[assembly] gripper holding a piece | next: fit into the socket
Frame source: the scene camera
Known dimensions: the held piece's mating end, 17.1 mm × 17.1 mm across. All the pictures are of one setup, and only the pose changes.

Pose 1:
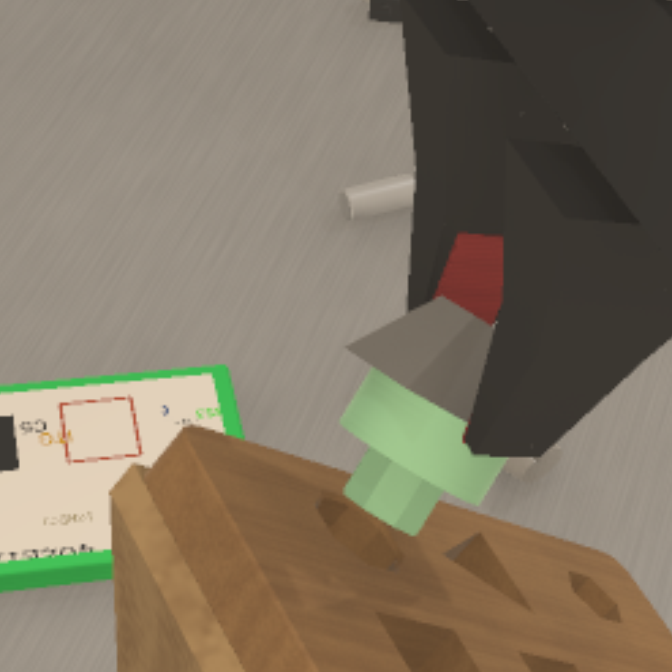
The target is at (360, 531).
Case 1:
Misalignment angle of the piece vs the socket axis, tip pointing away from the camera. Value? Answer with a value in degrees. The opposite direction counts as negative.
-16
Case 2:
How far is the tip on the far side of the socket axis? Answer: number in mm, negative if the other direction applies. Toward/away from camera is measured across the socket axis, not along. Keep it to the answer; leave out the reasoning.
-3
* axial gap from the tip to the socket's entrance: 7 mm

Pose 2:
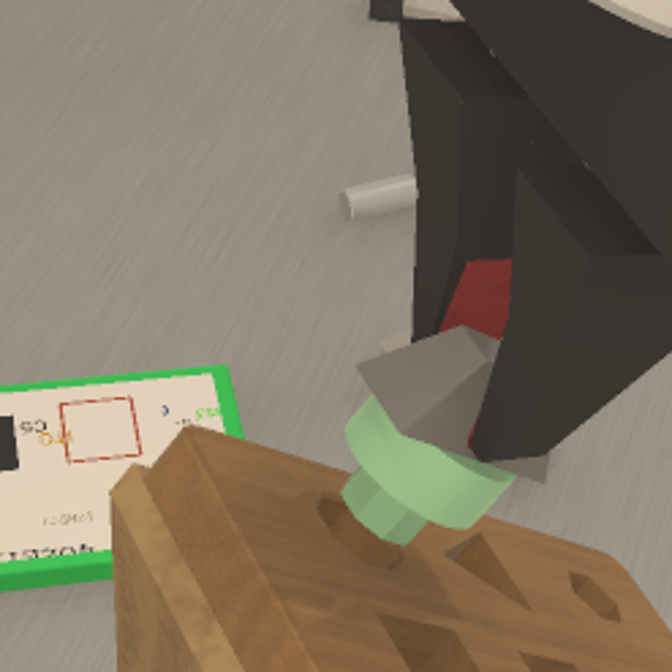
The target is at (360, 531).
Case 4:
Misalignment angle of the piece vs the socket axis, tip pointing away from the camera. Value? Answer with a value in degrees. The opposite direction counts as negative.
0
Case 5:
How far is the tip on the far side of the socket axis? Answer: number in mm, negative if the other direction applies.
0
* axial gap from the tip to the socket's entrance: 5 mm

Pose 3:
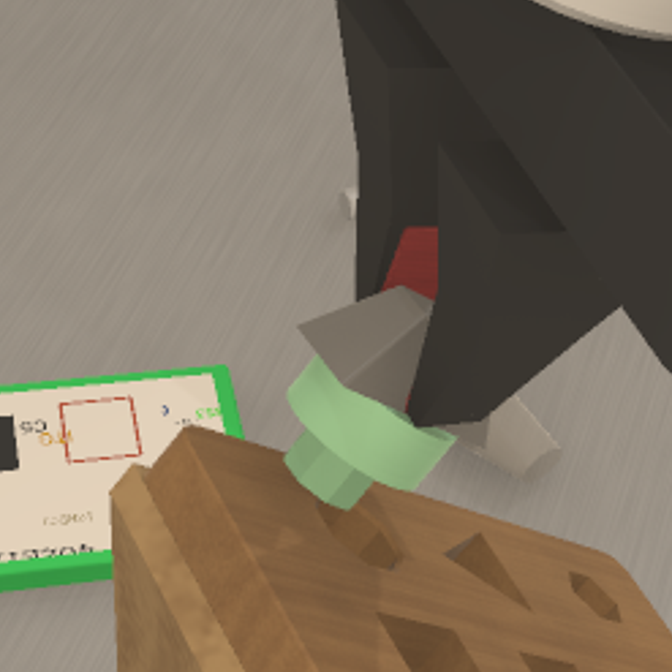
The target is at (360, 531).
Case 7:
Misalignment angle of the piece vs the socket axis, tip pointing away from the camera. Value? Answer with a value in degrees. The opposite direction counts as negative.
-5
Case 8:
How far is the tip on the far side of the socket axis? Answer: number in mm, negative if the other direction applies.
3
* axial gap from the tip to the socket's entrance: 1 mm

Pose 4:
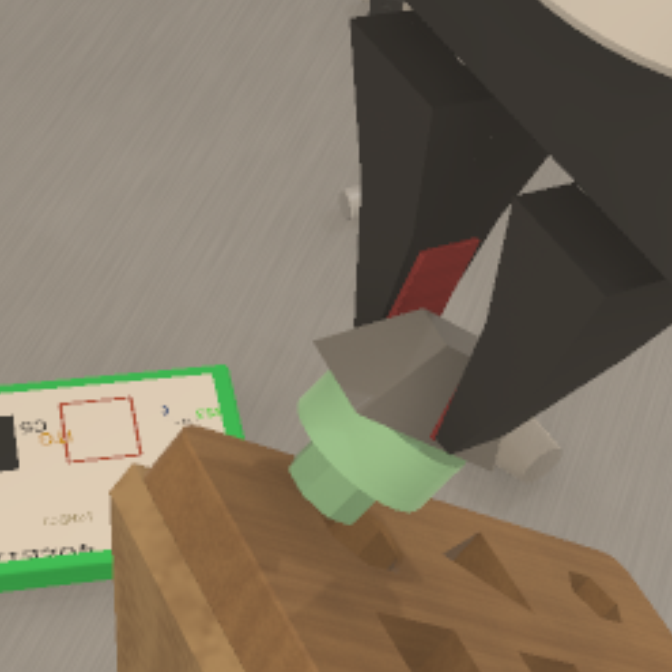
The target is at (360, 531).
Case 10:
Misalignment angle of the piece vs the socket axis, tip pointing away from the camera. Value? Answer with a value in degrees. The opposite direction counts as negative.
-2
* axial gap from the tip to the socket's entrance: 2 mm

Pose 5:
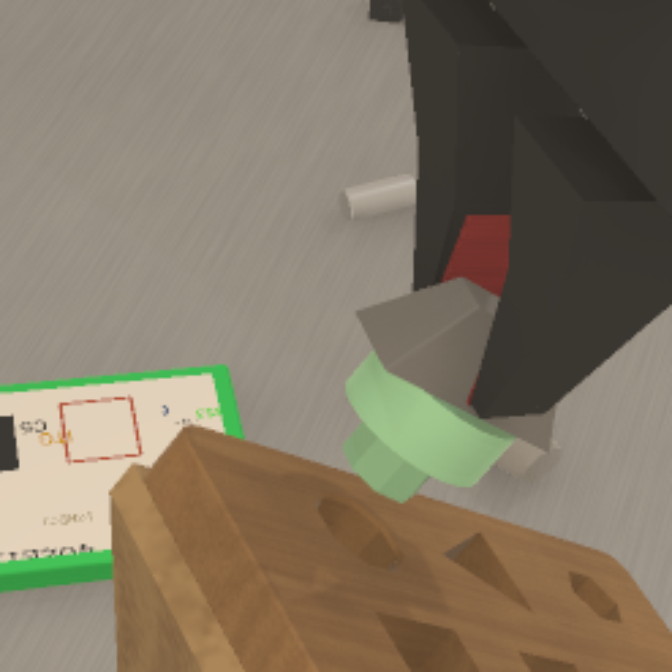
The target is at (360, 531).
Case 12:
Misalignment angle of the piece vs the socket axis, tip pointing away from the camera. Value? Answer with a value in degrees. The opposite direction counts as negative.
0
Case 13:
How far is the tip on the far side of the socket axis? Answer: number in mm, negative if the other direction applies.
4
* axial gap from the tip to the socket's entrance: 10 mm

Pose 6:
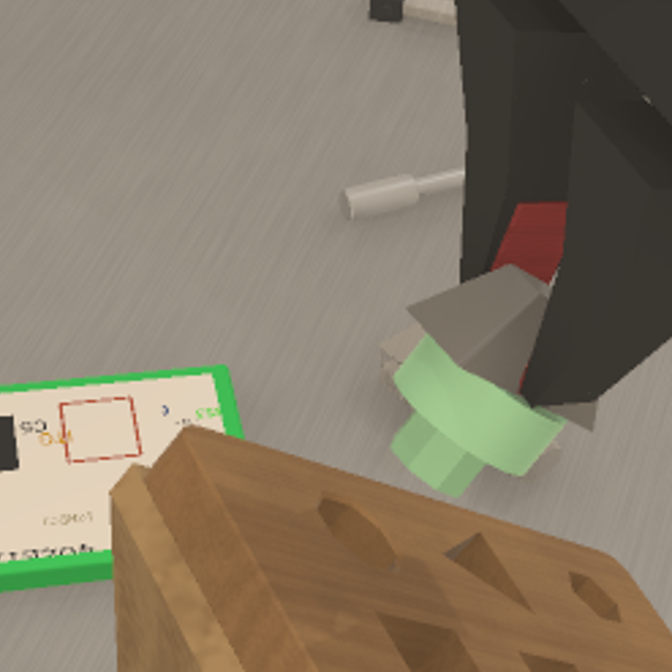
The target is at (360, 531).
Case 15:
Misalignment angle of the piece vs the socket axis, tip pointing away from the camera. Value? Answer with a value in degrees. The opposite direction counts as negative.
-6
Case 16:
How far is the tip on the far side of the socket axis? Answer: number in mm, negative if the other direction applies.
-2
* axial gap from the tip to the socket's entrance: 20 mm
